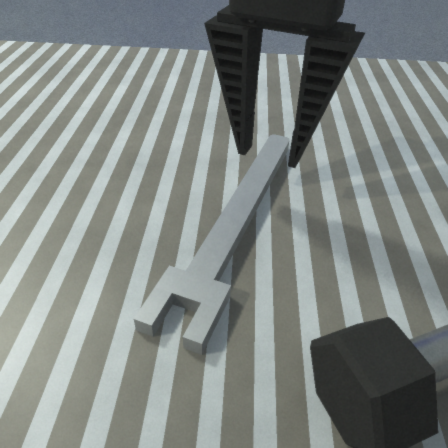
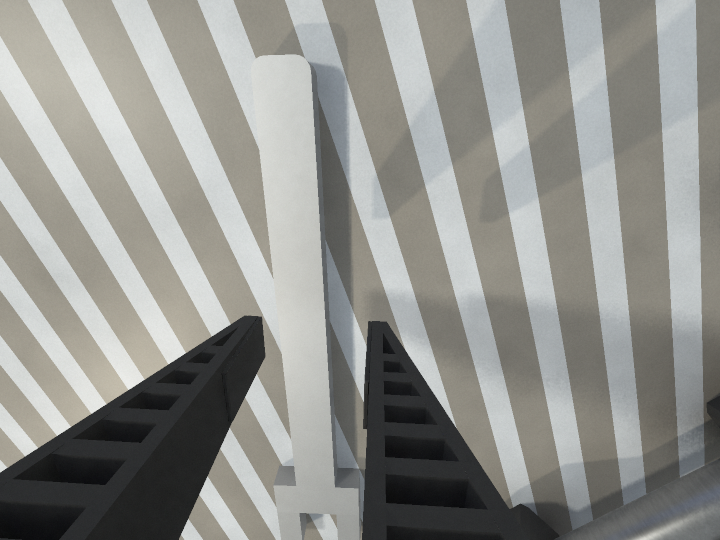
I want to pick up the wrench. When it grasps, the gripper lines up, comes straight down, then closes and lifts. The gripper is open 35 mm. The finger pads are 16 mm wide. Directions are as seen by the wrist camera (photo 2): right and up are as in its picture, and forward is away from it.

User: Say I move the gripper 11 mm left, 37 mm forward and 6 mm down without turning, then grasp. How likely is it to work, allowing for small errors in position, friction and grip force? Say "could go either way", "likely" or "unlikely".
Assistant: could go either way
